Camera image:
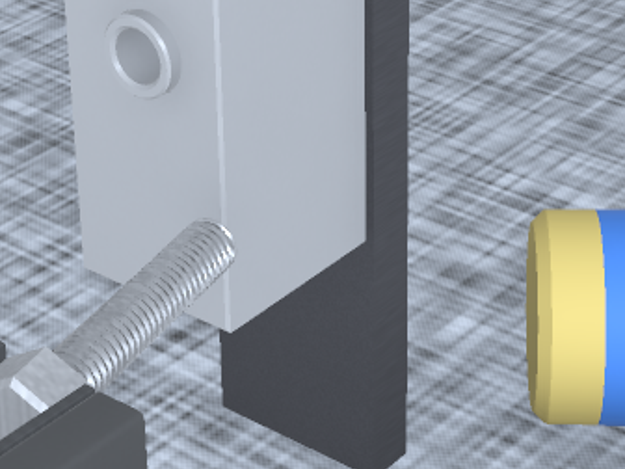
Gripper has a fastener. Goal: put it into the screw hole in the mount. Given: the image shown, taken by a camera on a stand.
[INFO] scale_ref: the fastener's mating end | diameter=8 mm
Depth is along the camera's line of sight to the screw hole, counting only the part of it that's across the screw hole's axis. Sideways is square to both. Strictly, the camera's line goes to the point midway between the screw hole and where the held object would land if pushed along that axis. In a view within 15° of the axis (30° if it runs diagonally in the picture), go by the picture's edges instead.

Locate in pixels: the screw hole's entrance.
[135, 58]
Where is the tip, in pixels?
[212, 242]
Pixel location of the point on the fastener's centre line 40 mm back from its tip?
[49, 398]
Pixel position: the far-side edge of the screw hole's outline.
[118, 68]
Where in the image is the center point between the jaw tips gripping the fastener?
[49, 403]
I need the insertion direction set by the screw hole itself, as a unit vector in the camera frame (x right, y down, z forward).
[0.67, -0.34, 0.66]
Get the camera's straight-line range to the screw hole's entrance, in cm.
27.7 cm
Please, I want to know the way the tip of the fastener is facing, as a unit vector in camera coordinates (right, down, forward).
[0.51, -0.38, 0.77]
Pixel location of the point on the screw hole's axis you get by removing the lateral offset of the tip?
[124, 63]
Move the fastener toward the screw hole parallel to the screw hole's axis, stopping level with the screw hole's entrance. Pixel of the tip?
[222, 236]
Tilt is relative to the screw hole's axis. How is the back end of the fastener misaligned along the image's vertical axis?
Tilted down
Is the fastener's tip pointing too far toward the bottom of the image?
No
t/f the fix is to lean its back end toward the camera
false
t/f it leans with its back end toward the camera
true
